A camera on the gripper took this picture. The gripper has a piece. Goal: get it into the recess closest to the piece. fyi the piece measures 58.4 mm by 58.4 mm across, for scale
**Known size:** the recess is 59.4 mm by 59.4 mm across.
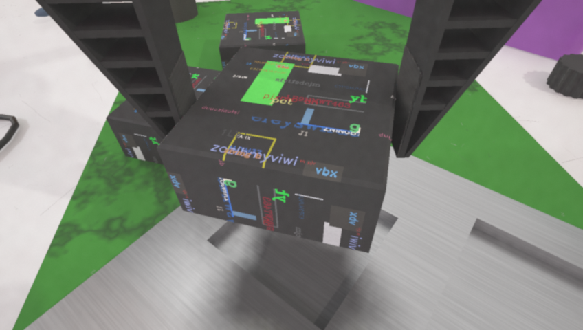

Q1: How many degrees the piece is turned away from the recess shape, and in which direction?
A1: 22° counterclockwise

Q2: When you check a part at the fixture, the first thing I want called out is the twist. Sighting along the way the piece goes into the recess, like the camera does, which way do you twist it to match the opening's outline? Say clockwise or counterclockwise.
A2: clockwise

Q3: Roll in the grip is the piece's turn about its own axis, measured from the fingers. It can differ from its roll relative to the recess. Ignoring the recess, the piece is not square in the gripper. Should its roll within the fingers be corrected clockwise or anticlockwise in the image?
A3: Anticlockwise

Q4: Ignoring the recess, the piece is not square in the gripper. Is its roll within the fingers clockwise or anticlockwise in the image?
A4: Clockwise

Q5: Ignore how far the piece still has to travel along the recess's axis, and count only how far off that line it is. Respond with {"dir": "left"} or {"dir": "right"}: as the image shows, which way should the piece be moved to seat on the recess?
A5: {"dir": "right"}

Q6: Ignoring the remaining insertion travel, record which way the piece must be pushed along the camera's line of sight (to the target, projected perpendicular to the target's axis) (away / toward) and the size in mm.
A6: Toward, 2.5 mm

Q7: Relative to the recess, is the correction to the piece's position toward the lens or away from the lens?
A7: Toward the lens
